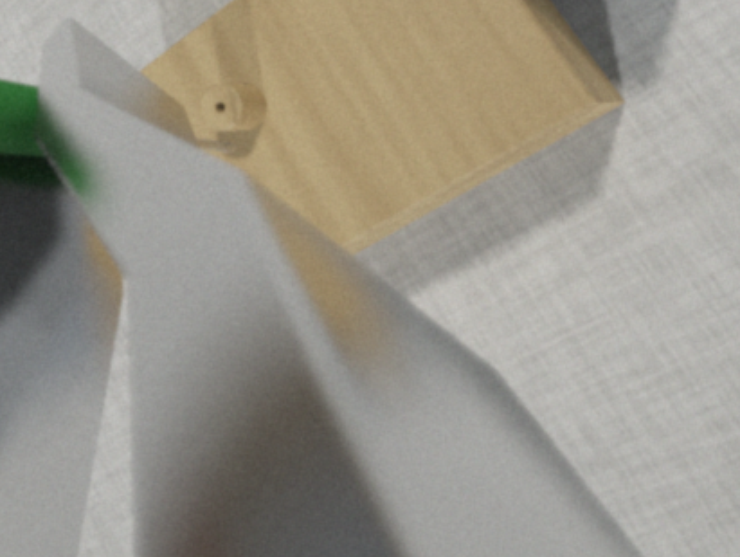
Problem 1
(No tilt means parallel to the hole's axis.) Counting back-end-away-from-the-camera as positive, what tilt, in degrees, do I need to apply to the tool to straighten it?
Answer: 4.5 degrees
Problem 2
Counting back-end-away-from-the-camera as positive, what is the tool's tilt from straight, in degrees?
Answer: -4.5 degrees
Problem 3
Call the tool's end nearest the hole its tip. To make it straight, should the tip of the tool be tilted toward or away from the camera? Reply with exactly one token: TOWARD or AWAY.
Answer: TOWARD
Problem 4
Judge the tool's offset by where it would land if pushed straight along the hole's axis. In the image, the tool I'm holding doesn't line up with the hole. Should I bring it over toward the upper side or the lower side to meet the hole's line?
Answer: upper
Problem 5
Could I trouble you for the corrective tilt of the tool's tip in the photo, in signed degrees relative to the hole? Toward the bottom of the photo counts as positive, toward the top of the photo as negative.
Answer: -5.1°
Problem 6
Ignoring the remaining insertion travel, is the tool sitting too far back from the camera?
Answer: No.
